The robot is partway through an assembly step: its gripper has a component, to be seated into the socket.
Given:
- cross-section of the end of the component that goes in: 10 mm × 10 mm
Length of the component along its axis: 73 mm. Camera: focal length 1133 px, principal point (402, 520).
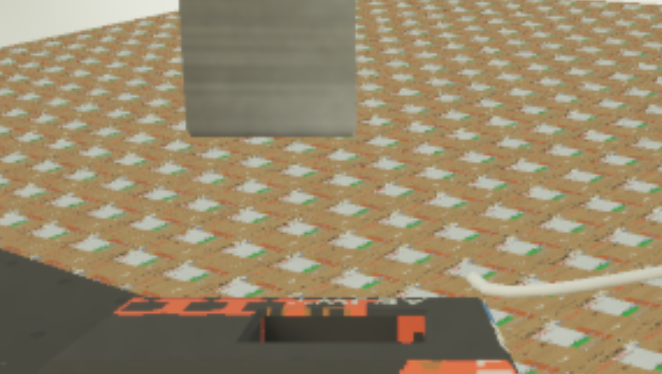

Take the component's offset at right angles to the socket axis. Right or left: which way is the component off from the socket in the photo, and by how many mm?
Left, 4.2 mm
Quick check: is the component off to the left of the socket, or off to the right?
It's off to the left.
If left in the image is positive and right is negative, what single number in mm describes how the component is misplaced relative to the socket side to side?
+4.2 mm
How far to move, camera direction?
3.0 mm toward the camera.
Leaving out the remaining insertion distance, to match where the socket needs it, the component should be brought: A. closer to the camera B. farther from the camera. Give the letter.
A
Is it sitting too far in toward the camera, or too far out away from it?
Too far out away from it
